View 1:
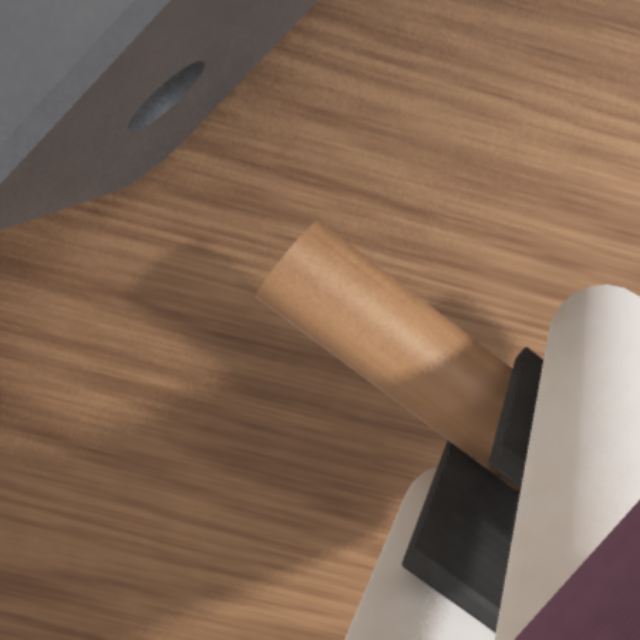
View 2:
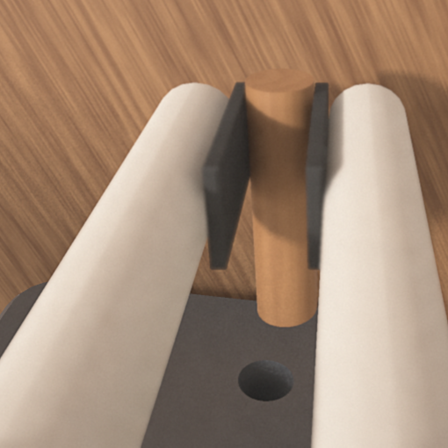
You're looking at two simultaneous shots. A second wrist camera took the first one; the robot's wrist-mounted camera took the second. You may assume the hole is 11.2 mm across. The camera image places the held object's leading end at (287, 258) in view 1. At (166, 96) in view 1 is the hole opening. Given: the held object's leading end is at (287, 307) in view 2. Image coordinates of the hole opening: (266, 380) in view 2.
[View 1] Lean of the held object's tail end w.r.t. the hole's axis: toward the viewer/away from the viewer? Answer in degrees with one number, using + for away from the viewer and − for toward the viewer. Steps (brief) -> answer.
If it were straight, the held object would be seen about 88° from end-on
It's seen about 85° from end-on
Its tail end leans 88 - 85 = 3° toward the viewer, so its leading end points away from the viewer
=> -3
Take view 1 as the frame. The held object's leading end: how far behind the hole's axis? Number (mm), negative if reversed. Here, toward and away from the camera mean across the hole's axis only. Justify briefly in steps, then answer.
View 1: leading end at (287, 258), hole at (166, 96)
View 2: leading end at (287, 307), hole at (266, 380)
Let g be the gap along the axis, d the offset away from view 1's camera, and s the offset downward in view 1
s ≈ 3.7 mm
In view 1 it looks 20.5 mm out along the axis: 0.98 g + 0.21 d = 20.5
In view 2 it looks 12.8 mm out along the axis: 0.72 g + 0.65 d - 0.24 s = 12.8
Solving: g = 21.5 mm, d = -2.8 mm
=> -2.8
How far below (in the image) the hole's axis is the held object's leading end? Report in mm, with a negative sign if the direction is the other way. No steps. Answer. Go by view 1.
3.7
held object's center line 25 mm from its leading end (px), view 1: (467, 393)
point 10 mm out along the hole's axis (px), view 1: (235, 162)
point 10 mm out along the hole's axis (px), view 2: (270, 340)
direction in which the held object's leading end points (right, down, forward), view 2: [-0.02, 0.92, 0.40]
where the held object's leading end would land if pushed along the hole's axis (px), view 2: (276, 396)
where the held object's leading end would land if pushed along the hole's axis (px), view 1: (137, 115)
